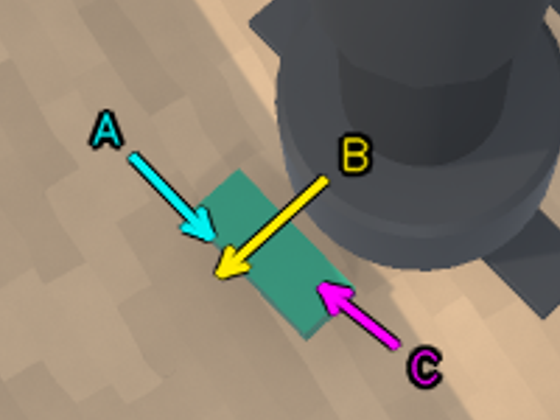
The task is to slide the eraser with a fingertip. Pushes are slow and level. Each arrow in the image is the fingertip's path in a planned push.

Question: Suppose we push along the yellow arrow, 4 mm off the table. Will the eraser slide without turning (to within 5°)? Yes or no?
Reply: No
